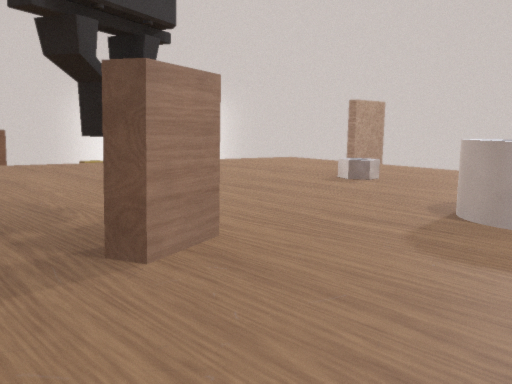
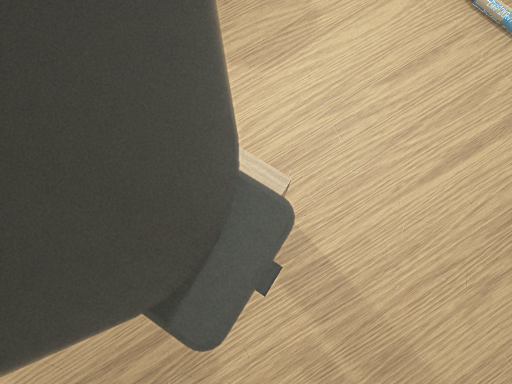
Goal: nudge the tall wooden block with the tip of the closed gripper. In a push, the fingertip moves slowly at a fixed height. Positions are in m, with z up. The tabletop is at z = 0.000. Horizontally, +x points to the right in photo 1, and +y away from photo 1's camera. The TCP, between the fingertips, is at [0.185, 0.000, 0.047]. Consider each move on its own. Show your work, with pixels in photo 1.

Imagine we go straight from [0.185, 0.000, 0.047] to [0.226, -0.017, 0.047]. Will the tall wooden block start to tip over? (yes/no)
Center of mass: [167, 158]
Path: [104, 136] to [187, 139]
The push is 0.047 m up, and the edge of the base is 0.010 m past the center of mass.
Tipping takes table friction over about 0.2, and most tables have more.
Answer: yes

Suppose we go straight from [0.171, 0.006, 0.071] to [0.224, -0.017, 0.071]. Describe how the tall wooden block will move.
Center of mass: [167, 158]
Path: [75, 83] to [184, 82]
The push is 0.071 m up, and the edge of the base is 0.010 m past the center of mass.
Tipping takes table friction over about 0.1, and most tables have more.
Answer: It starts to tip over.
